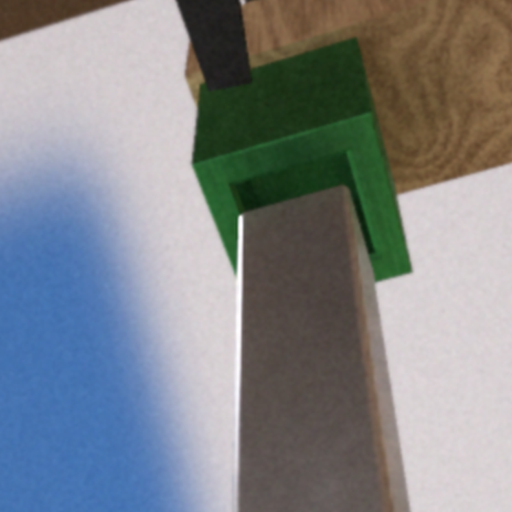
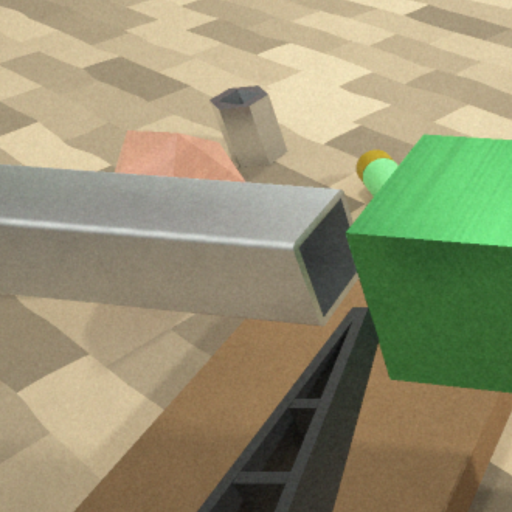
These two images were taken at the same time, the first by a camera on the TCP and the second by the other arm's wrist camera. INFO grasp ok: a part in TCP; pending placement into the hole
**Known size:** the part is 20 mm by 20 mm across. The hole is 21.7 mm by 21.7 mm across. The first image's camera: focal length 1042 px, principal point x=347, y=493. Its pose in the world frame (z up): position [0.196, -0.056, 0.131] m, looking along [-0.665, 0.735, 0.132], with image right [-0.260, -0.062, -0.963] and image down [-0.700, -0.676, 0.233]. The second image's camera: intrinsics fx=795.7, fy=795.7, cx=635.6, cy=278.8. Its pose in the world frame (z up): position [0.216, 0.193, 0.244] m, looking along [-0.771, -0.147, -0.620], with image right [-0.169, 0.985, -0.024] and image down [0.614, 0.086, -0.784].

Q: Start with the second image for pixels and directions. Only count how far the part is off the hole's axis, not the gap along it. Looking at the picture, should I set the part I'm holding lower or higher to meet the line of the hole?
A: higher
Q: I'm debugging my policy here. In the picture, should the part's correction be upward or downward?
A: Upward
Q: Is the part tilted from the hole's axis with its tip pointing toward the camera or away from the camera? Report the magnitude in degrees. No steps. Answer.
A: 0°
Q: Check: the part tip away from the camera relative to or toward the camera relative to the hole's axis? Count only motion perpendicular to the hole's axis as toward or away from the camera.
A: toward
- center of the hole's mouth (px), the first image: x=307, y=222
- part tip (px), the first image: x=308, y=248
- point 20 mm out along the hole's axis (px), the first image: x=311, y=276
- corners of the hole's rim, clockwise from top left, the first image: x=234, y=186, x=347, y=154, x=375, y=255, x=270, y=283
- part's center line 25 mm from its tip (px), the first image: x=313, y=325
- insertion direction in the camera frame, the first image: [-0.06, -0.68, 0.73]
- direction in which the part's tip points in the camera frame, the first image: [-0.06, -0.68, 0.73]
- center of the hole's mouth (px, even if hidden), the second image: x=405, y=254
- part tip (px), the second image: x=332, y=257
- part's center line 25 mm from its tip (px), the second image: x=215, y=247
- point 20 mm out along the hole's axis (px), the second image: x=310, y=246
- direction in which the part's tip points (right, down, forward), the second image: [0.99, 0.09, -0.15]
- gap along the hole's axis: 14 mm
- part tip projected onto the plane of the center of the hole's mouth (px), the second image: x=401, y=263
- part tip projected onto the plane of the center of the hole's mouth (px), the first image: x=305, y=210
